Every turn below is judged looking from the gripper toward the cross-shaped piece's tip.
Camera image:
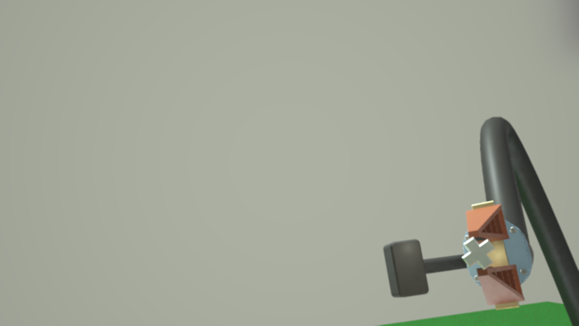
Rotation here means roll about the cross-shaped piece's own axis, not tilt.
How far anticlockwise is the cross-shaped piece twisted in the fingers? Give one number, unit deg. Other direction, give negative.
-25

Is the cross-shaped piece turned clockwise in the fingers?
Yes
